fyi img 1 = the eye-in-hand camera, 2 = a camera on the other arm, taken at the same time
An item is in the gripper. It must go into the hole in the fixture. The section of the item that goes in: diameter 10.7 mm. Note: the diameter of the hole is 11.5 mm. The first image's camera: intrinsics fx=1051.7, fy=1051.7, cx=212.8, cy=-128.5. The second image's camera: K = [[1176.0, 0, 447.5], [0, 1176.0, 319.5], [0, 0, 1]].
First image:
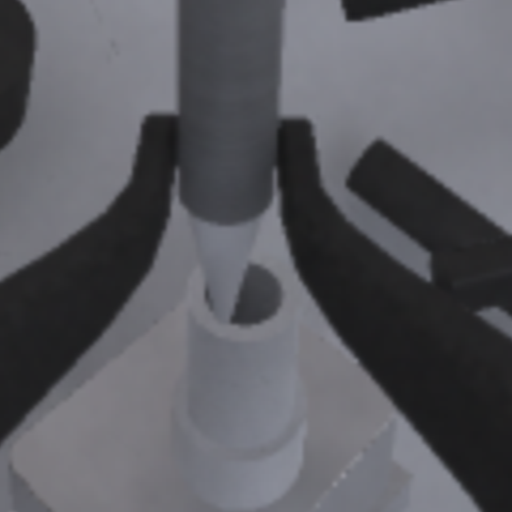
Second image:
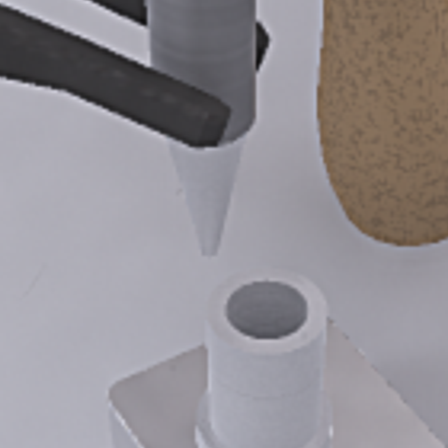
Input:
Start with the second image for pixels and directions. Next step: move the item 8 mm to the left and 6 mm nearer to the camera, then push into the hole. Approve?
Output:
Not yet. That move goes the wrong way. Shift the item 8 mm to the right and 6 mm nearer to the camera. Then slide it straight in.
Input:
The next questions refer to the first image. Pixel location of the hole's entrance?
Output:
(243, 292)
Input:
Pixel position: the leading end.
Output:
(222, 317)
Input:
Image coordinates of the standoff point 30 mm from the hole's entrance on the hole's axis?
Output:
(249, 134)
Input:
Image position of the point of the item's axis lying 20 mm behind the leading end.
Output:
(225, 208)
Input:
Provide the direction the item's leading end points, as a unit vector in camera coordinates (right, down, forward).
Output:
[-0.01, 0.89, 0.46]
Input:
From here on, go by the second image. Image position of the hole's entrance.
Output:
(267, 309)
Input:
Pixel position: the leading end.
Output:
(209, 251)
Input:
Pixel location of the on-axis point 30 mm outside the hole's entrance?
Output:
(270, 138)
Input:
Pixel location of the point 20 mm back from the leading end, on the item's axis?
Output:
(205, 136)
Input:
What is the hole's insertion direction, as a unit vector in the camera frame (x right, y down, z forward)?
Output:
[-0.12, 0.69, 0.71]
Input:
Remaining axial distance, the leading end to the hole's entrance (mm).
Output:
6 mm
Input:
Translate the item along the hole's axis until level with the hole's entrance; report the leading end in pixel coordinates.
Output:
(210, 281)
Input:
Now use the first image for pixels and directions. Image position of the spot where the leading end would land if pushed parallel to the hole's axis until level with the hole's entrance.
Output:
(222, 345)
